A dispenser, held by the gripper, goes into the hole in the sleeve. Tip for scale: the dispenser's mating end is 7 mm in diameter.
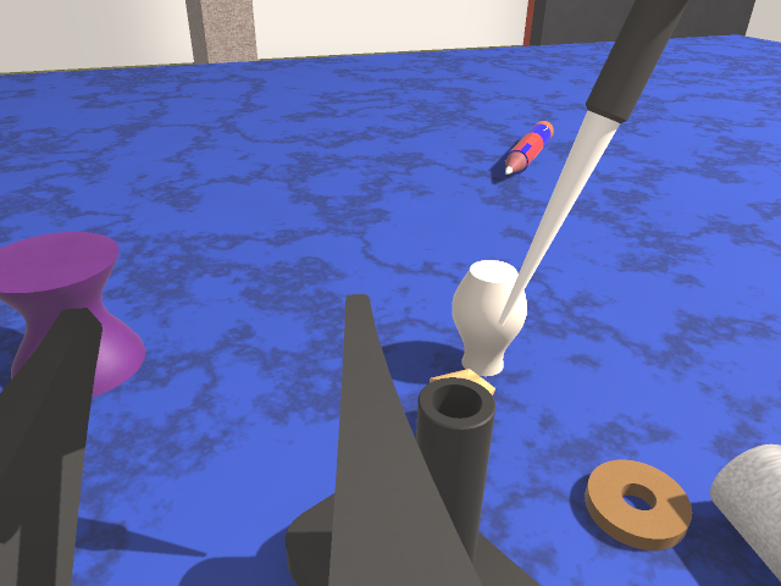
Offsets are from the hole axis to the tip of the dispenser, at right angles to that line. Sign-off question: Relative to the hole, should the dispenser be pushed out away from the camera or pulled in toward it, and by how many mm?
In toward the camera, 12.0 mm

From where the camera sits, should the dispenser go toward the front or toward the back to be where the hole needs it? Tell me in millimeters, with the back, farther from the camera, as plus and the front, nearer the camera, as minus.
-12.0 mm

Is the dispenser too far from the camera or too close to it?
Too far from the camera, by 12.0 mm.

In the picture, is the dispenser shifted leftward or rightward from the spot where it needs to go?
It's shifted rightward.

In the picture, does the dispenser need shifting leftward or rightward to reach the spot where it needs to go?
It needs shifting leftward.

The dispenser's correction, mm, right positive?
-8.1 mm

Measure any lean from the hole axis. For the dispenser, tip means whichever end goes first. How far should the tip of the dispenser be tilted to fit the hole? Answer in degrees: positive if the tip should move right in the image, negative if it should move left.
+18°

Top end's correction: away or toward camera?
toward

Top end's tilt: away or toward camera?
away
